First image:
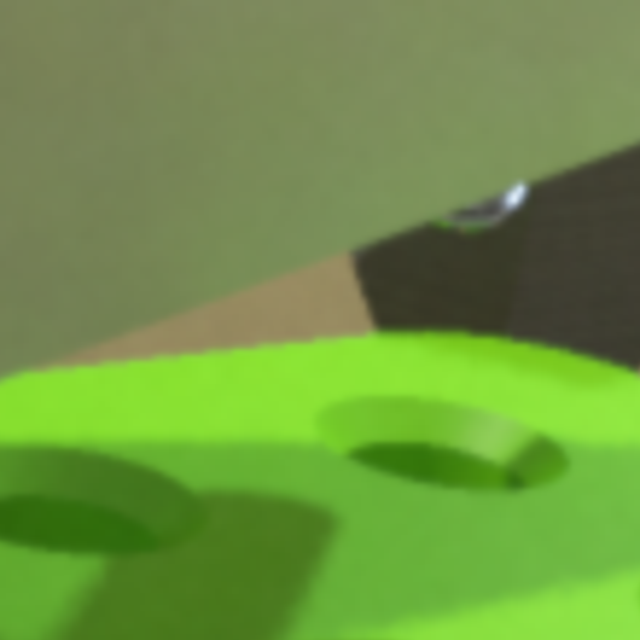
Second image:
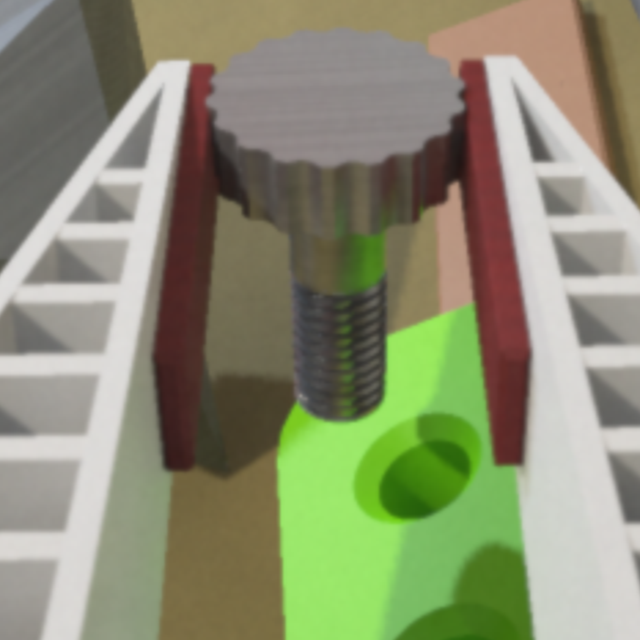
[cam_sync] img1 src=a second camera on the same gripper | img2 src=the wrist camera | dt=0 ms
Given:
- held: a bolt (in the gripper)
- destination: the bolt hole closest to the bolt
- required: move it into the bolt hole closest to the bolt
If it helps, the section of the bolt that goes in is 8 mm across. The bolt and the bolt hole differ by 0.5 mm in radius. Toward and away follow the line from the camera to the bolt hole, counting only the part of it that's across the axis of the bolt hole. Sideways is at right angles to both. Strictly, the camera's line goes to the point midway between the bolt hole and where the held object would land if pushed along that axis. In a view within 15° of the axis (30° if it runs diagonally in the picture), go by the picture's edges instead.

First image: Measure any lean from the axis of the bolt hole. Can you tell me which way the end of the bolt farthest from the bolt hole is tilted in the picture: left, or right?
Right
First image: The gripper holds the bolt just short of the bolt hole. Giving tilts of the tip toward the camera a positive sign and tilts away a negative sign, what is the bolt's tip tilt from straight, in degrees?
-18.1°
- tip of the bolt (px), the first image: (434, 178)
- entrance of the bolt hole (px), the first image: (442, 441)
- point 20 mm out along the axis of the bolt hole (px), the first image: (523, 50)
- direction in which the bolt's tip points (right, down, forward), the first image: [-0.49, 0.77, 0.40]
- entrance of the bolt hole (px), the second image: (416, 466)
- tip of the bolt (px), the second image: (340, 393)
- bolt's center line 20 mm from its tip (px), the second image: (337, 201)
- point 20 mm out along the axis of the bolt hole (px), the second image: (324, 310)
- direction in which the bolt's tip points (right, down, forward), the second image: [0.02, 0.83, 0.55]
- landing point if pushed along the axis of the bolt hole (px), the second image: (401, 492)
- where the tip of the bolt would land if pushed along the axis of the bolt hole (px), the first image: (382, 434)
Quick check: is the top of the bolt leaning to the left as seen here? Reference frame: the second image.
No.
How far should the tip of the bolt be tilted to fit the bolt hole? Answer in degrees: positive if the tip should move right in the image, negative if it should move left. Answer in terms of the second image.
+22.1°
